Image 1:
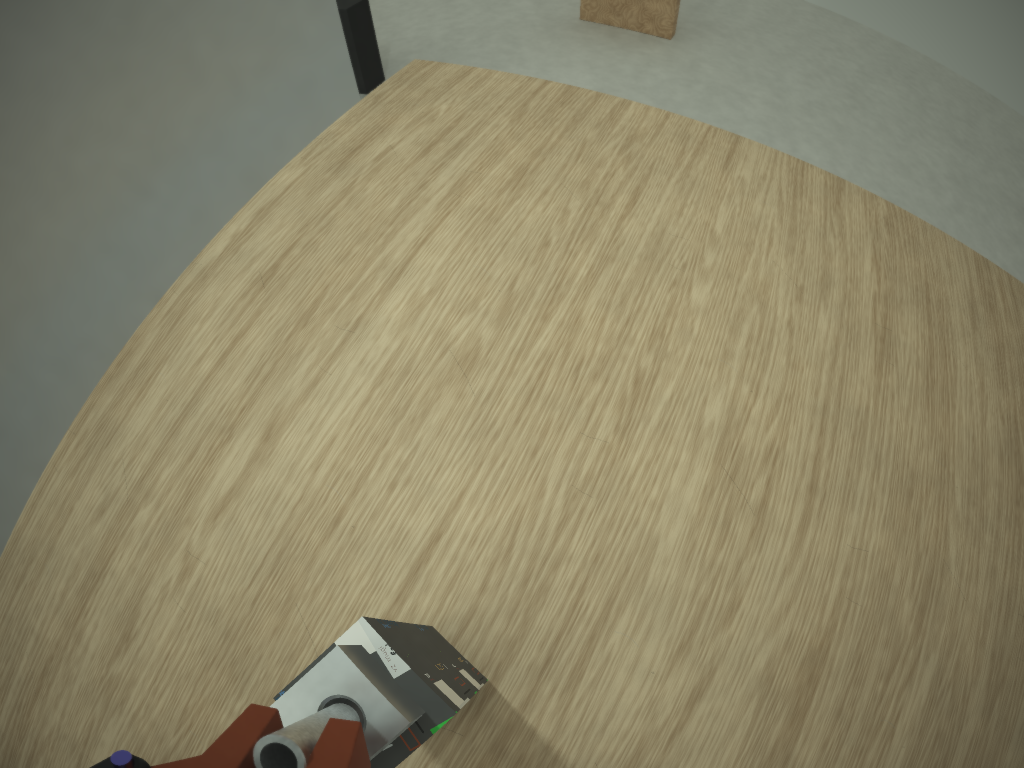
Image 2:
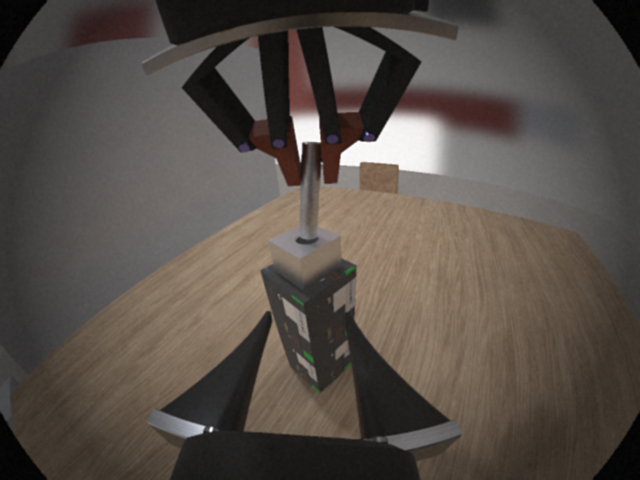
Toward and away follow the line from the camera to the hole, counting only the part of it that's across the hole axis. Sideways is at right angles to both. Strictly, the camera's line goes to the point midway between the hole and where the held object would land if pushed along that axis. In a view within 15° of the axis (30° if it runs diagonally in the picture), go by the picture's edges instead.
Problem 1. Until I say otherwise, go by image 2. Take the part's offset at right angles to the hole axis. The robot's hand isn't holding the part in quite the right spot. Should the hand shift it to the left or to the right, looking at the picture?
It should shift it to the left.

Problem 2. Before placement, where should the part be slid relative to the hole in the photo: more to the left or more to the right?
It should be slid more to the left.

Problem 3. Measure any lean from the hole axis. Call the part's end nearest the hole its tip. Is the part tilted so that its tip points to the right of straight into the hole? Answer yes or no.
no

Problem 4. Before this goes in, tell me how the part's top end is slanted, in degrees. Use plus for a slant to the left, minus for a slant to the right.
-7°

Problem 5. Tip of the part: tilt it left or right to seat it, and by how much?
Right by 7°
